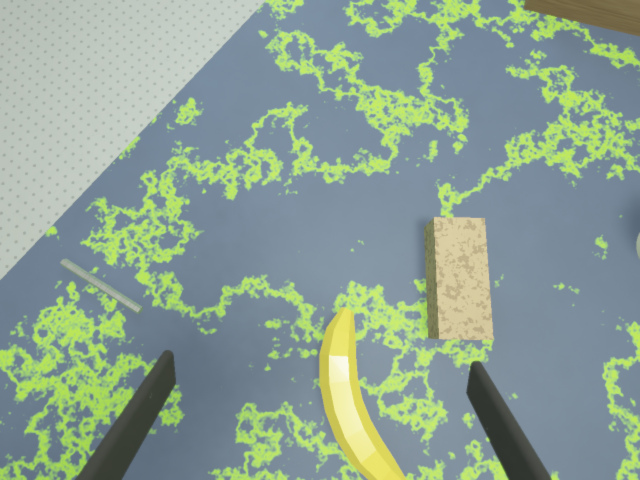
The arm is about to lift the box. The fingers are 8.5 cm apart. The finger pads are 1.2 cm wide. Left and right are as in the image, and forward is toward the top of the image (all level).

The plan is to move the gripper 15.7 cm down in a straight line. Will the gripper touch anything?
No
